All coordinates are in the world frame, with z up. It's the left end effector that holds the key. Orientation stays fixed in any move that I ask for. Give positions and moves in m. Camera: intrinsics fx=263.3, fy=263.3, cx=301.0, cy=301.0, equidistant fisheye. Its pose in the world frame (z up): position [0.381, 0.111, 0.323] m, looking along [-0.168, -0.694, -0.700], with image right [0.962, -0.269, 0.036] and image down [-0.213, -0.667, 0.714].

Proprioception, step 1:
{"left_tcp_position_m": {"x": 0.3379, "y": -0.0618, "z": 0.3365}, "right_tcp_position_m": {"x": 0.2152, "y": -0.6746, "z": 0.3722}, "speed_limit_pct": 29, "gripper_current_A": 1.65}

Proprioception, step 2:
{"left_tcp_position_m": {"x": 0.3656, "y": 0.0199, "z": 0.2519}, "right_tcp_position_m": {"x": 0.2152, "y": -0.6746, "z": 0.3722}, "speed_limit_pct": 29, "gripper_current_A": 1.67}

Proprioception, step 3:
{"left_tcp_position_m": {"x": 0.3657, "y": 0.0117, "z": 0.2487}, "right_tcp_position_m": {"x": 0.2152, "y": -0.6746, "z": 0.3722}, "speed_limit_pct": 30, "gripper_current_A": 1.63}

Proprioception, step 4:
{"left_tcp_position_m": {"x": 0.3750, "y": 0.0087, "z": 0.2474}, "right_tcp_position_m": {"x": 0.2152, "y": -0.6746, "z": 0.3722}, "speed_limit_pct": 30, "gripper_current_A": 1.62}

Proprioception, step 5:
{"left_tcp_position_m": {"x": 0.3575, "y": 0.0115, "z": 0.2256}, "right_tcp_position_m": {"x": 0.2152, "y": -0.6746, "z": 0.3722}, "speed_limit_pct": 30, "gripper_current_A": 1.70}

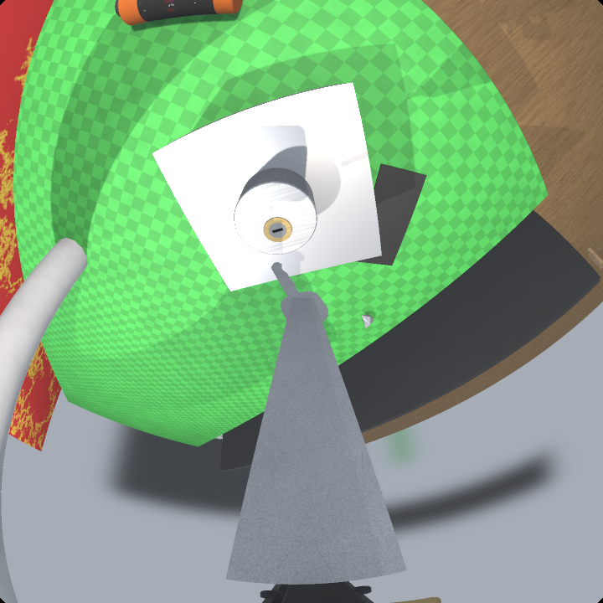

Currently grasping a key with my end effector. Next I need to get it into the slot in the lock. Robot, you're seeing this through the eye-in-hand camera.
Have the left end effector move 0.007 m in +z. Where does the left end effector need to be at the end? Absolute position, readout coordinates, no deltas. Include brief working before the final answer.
Now at {"x": 0.3575, "y": 0.0115, "z": 0.2256}
Move by {"x": 0.0000, "y": 0.0000, "z": 0.0070}
x: 0.3575 + 0.0000 = 0.3575
y: 0.0115 + 0.0000 = 0.0115
z: 0.2256 + 0.0070 = 0.2326
=> {"x": 0.3575, "y": 0.0115, "z": 0.2326}
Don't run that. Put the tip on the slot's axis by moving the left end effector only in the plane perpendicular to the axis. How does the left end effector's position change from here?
{"x": -0.0006, "y": -0.0006, "z": 0.0000}
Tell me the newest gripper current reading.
1.70 A
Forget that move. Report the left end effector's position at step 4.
{"x": 0.3750, "y": 0.0087, "z": 0.2474}
